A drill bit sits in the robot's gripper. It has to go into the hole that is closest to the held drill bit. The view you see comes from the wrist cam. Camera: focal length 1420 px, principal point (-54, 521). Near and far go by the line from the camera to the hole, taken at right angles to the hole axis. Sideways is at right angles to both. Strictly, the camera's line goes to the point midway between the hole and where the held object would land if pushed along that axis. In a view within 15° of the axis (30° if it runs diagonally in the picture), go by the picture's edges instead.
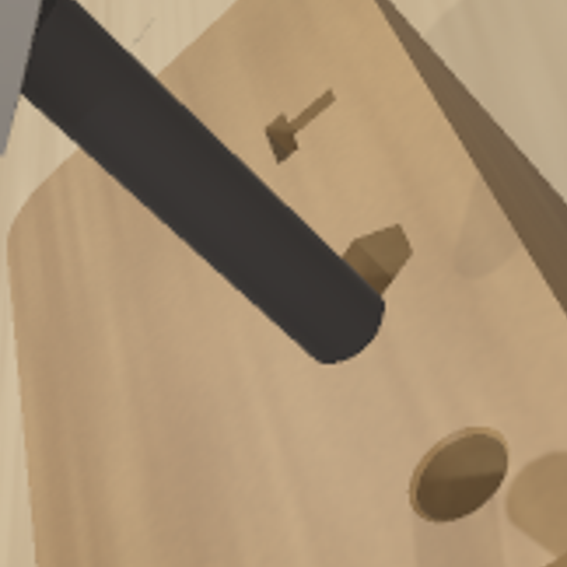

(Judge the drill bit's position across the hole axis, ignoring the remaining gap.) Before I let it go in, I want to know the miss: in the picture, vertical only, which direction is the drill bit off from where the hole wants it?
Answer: Up

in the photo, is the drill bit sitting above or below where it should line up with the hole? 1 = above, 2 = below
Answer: 1

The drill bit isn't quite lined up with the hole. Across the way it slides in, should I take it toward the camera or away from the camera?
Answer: toward

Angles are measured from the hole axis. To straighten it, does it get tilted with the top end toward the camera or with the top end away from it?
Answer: Top toward

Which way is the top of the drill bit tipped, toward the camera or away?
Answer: away

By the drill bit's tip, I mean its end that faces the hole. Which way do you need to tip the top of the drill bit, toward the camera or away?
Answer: toward
